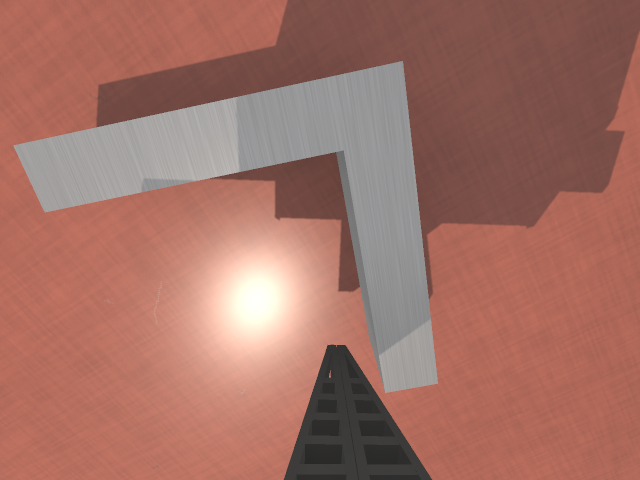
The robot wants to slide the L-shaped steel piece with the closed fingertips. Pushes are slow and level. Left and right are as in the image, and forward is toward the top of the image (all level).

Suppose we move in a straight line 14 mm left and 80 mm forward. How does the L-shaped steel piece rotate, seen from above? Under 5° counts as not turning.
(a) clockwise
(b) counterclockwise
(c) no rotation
c

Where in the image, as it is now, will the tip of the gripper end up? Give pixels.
(287, 88)

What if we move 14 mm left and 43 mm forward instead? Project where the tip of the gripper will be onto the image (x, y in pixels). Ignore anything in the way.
(291, 227)

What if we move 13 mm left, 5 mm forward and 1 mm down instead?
(297, 336)
